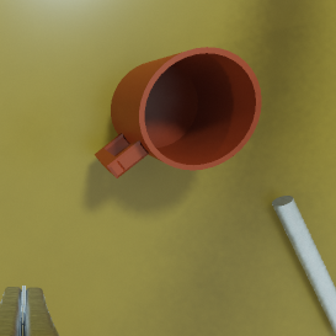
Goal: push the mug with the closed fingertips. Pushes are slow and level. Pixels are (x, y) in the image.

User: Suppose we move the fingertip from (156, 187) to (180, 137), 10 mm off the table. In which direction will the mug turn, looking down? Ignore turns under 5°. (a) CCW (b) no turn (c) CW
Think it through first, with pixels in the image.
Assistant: In the image, it goes mostly up.
The center of mass is at (164, 114). Projected to the push's height, it's at (152, 112).
The push's line passes right of the center of mass.
Pushing up, right of the center of mass, turns it counterclockwise.
Answer: a
